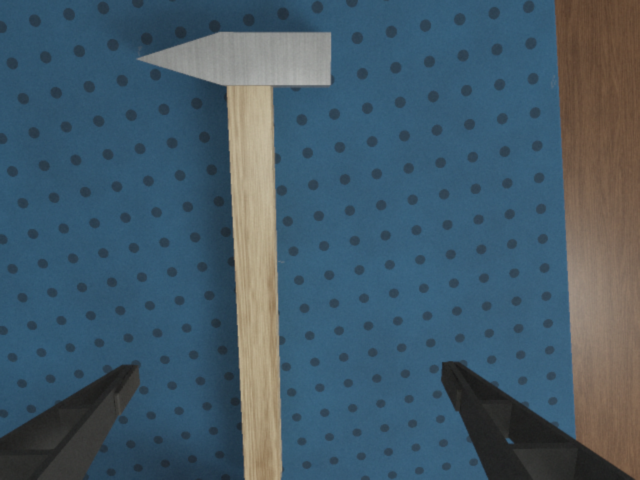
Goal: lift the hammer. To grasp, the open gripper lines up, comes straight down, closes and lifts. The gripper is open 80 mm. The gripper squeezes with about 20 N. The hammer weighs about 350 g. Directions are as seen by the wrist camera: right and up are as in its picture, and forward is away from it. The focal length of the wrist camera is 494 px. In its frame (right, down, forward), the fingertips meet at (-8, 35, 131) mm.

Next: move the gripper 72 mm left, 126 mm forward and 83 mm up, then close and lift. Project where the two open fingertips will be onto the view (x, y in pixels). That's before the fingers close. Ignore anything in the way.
(89, 149) and (243, 148)

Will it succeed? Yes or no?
No
